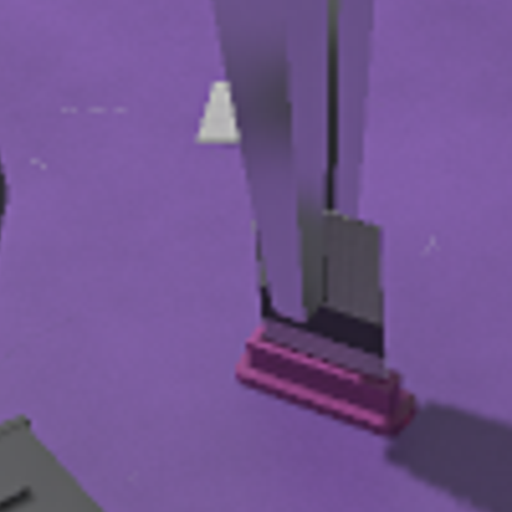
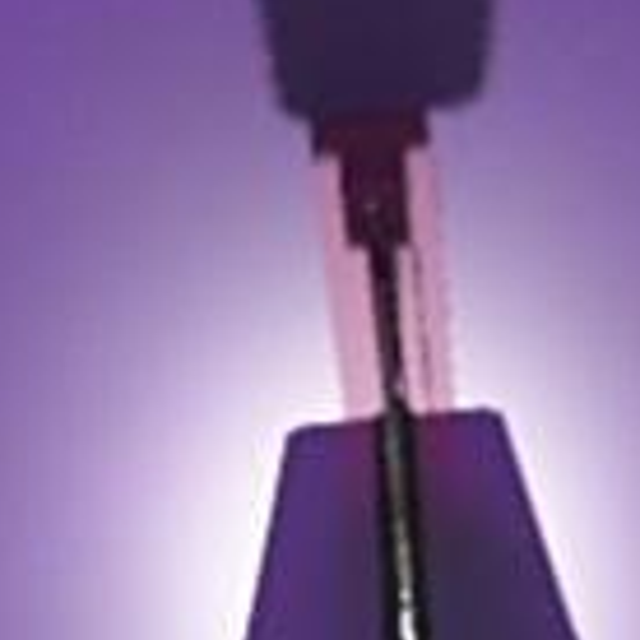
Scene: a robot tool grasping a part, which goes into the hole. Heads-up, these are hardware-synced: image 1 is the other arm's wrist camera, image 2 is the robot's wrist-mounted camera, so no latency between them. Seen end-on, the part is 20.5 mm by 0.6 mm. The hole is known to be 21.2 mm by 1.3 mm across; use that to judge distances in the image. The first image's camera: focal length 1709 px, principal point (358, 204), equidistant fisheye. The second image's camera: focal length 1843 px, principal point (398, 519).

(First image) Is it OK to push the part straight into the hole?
Yes. It's lined up and straight, so push it straight in.
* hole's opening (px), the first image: (323, 357)
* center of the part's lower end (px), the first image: (324, 357)
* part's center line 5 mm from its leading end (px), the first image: (322, 331)
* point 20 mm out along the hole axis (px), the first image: (316, 249)
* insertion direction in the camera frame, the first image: [0.03, 0.81, 0.59]
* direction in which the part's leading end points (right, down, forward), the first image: [0.04, 0.81, 0.59]
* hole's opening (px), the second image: (388, 338)
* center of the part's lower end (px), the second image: (388, 338)
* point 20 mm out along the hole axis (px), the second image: (399, 506)
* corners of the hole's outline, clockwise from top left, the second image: (364, 205), (383, 203), (411, 458), (393, 460)
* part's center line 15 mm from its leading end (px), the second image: (397, 460)
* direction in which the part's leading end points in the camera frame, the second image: [-0.04, -0.60, 0.80]
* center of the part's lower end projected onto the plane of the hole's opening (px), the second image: (388, 337)
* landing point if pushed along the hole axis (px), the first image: (324, 357)

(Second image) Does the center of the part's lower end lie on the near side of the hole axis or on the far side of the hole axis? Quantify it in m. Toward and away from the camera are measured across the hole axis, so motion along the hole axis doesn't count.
0.000 m

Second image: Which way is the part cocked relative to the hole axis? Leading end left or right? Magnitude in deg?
0 degrees
